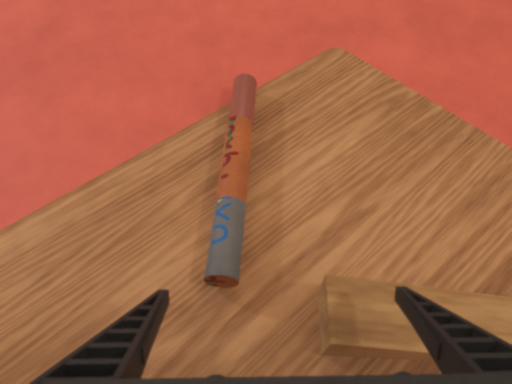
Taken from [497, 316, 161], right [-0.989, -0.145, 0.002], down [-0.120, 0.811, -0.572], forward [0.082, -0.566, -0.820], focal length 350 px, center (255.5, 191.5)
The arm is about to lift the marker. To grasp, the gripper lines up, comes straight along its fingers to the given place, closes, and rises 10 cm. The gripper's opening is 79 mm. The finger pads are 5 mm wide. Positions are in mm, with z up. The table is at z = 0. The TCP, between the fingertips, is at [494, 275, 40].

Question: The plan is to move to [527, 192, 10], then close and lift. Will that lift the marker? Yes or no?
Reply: Yes
